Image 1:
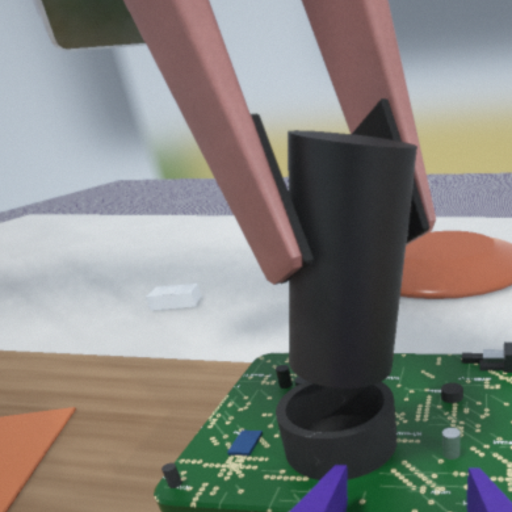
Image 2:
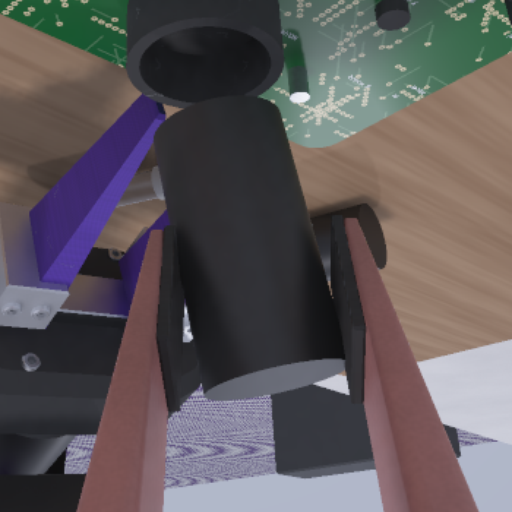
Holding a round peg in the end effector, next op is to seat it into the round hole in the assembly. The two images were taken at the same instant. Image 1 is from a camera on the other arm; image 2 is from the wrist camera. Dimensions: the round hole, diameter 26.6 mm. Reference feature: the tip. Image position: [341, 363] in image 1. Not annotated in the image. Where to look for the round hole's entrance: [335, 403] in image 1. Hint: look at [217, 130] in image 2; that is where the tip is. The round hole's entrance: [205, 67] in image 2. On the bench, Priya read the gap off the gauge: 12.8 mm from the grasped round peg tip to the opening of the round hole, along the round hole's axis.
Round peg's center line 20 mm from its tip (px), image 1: [345, 285]
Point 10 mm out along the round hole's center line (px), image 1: [329, 370]
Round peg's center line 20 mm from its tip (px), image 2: [239, 222]
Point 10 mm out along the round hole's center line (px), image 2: [206, 109]
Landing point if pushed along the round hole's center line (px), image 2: [214, 76]
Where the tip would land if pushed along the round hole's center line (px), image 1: [347, 405]
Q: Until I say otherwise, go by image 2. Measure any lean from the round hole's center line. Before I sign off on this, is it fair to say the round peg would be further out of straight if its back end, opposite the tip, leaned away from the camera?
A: Yes
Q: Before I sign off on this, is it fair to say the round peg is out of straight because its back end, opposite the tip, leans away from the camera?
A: Yes
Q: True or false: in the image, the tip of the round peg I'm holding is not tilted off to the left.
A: False
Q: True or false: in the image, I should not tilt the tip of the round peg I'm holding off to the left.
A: True
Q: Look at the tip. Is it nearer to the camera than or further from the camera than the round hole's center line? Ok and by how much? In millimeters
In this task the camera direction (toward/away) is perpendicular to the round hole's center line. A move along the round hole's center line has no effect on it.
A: 3 mm further
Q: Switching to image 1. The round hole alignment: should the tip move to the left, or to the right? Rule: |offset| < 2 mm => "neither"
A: Left
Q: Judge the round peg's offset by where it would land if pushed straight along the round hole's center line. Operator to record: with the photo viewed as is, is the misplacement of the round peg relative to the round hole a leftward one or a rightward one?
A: Rightward
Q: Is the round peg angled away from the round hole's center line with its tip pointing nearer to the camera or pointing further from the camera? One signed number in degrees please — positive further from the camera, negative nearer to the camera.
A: -1
